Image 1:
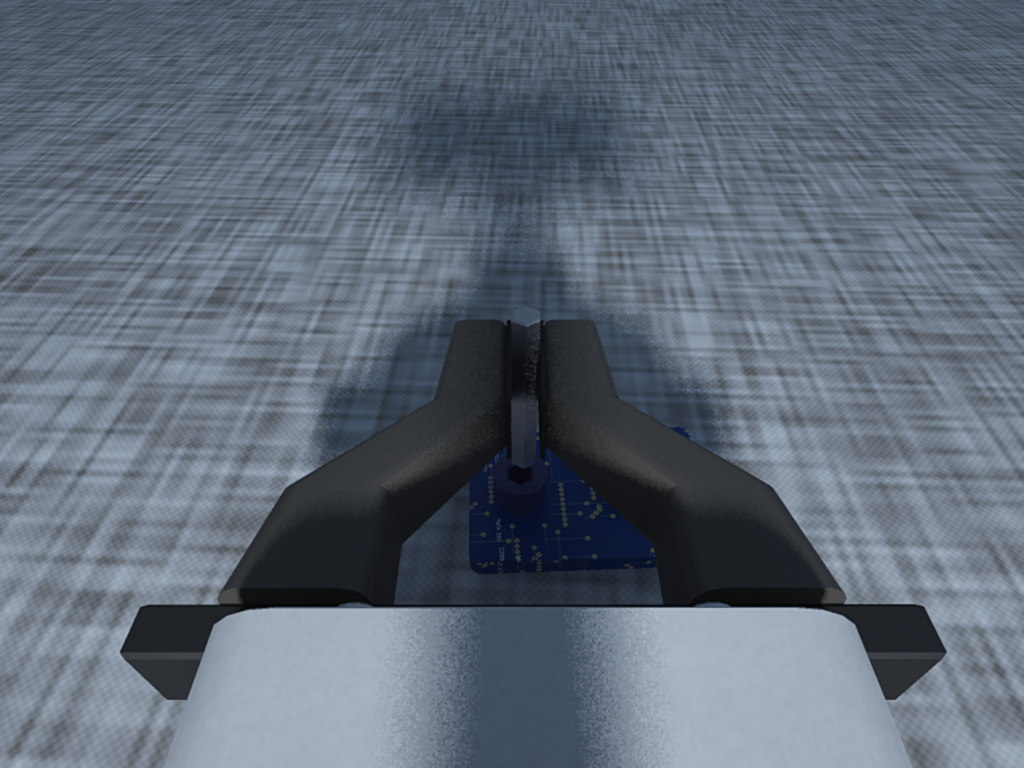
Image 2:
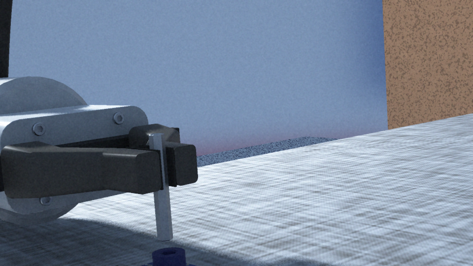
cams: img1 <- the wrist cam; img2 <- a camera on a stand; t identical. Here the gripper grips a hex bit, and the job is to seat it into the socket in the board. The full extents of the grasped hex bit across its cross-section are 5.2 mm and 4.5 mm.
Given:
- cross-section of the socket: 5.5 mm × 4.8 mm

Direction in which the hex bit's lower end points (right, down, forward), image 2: [0.07, 0.99, 0.12]
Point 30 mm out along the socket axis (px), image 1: (521, 361)
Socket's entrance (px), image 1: (520, 472)
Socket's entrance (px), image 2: (168, 252)
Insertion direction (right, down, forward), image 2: [0.07, 0.99, 0.12]
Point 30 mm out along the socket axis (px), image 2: (161, 163)
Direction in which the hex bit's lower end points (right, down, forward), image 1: [0.00, 0.72, 0.69]
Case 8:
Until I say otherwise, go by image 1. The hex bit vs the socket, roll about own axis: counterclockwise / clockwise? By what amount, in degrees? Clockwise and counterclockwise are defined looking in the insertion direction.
Clockwise, 2 degrees
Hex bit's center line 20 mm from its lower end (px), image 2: (160, 180)
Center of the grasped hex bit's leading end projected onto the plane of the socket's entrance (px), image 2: (166, 252)
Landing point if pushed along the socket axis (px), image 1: (523, 473)
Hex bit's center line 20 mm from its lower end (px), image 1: (524, 386)
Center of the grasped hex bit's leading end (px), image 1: (523, 459)
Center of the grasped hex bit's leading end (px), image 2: (165, 239)
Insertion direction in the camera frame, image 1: [0.00, 0.72, 0.69]
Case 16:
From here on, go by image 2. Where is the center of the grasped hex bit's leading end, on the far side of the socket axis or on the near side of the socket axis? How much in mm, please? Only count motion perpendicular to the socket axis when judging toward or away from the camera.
Near side, 0.2 mm
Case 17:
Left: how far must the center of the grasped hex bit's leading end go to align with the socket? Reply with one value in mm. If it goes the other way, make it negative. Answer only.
-0.7
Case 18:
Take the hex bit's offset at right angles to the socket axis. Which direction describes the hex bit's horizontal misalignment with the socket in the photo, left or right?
Left
